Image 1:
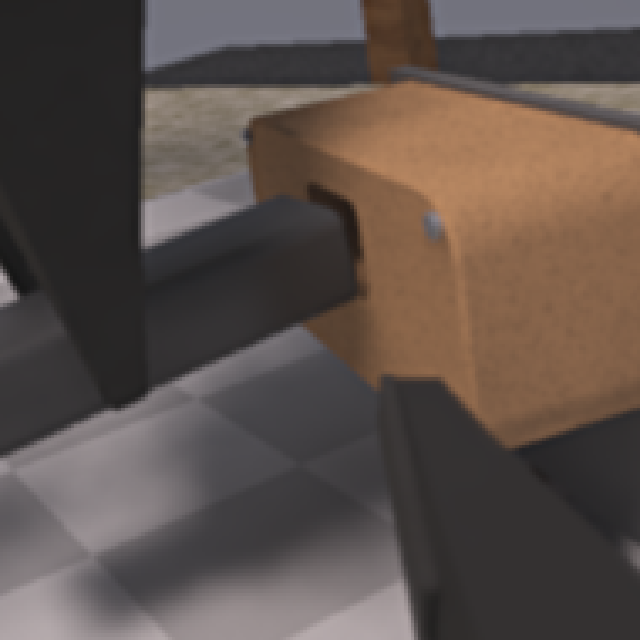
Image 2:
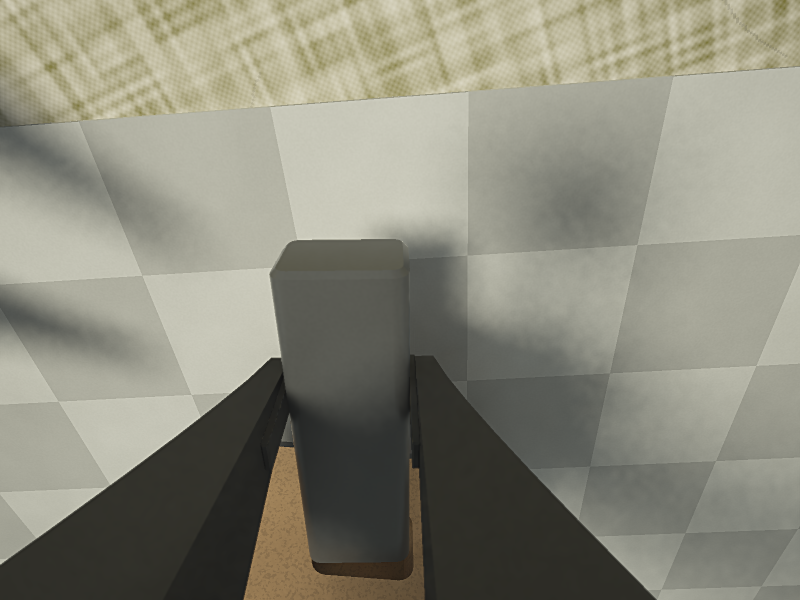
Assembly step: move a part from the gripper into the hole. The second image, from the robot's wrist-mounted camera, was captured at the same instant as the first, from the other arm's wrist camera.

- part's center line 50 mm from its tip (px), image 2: [351, 385]
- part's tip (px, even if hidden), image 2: [361, 533]
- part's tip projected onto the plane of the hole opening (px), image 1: [338, 238]
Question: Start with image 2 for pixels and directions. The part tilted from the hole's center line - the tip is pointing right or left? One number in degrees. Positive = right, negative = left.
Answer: 9
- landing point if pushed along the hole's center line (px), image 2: [359, 540]
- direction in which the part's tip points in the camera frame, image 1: [0.86, -0.36, 0.35]
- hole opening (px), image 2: [364, 540]
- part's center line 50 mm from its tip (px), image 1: [89, 341]
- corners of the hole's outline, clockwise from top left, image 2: [320, 504], [412, 512], [413, 581], [309, 573]
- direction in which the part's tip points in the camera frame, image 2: [0.01, 0.89, 0.46]
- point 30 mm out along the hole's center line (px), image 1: [193, 275]
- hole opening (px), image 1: [336, 238]
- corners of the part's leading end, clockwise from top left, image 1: [283, 195], [342, 214], [362, 294], [302, 269]
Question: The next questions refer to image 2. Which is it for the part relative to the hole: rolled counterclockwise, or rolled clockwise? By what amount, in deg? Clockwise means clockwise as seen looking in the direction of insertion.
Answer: 0°
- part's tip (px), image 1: [321, 243]
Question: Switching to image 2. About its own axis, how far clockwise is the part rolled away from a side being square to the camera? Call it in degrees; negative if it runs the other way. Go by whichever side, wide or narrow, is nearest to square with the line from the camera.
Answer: 7
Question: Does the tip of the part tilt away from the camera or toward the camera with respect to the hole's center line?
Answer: toward
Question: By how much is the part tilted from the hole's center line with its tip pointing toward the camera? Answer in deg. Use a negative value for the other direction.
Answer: 5
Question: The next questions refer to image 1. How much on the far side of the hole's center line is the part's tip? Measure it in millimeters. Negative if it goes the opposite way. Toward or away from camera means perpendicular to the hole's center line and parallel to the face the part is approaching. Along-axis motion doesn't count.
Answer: -1.2
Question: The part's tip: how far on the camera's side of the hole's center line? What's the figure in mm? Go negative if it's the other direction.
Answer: 1.2
